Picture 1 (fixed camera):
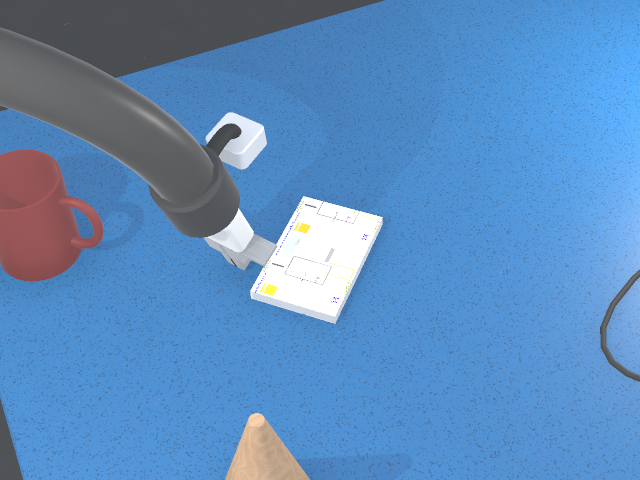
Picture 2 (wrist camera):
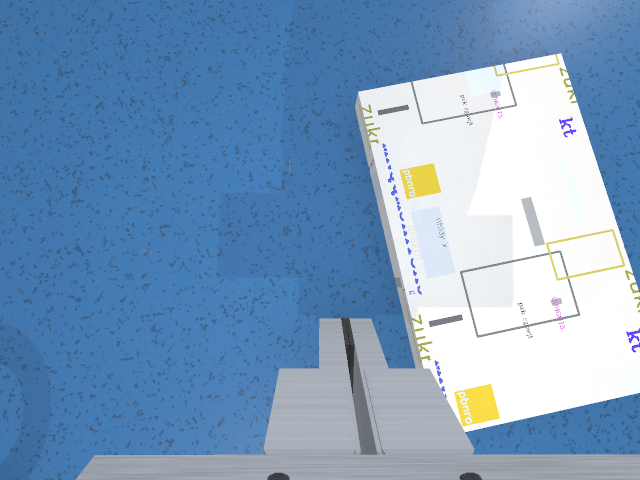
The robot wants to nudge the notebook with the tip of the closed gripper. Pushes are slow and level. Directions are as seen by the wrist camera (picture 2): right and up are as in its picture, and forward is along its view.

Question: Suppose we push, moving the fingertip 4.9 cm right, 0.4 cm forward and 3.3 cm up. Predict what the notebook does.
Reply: It slides along with almost no turn.
